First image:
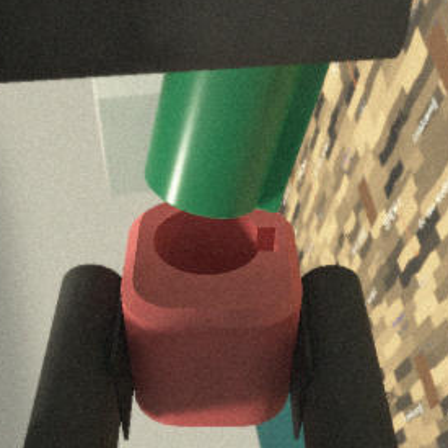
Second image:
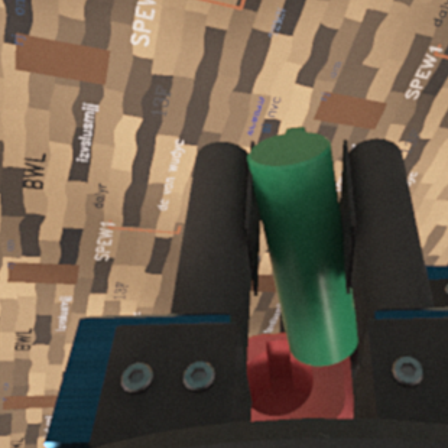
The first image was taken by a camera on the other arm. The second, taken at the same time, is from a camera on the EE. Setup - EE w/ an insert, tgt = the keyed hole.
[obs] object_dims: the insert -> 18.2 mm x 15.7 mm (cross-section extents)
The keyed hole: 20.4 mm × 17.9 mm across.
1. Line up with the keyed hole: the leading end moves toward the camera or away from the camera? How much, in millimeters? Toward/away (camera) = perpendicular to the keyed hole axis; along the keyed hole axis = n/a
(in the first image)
Away, 11.7 mm
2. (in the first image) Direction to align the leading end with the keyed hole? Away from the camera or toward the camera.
Away
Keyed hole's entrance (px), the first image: (207, 239)
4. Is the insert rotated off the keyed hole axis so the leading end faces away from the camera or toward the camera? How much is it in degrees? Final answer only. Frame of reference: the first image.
Toward, 6.1 degrees
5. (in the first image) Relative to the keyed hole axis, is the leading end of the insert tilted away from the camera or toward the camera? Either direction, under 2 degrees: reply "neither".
Toward
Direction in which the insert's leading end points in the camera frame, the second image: [0.15, 0.87, 0.47]
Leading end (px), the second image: (323, 341)
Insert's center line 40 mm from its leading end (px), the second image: (295, 185)
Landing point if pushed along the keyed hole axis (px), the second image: (324, 381)
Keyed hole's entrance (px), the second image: (277, 381)
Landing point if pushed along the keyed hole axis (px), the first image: (202, 286)
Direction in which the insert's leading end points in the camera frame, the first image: [-0.25, 0.75, 0.61]
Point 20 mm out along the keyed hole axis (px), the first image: (206, 127)
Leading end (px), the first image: (201, 188)
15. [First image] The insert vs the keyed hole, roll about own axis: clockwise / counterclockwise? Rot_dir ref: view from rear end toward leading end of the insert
Clockwise
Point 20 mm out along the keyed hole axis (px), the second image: (270, 335)
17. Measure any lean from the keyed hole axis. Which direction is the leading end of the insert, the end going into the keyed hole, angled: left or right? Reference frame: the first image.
left
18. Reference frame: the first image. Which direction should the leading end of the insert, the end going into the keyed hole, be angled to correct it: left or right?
right
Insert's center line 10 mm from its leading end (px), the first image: (220, 116)
